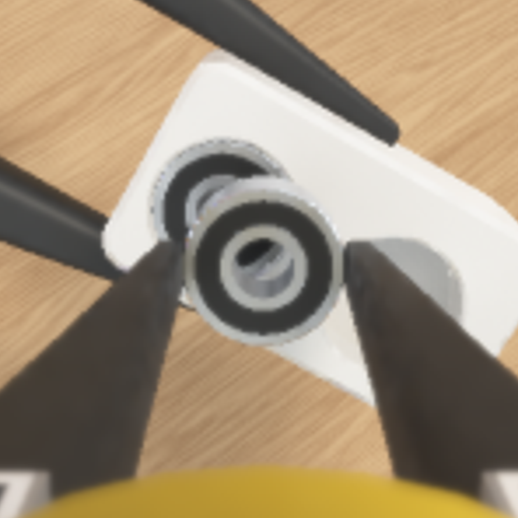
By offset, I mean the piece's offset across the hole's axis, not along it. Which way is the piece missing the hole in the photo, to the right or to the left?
It's missing it to the left.
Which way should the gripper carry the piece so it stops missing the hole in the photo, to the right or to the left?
It should carry it to the right.
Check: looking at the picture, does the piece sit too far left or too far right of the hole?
Too far left
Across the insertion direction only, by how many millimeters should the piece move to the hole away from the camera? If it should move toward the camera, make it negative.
+21.4 mm
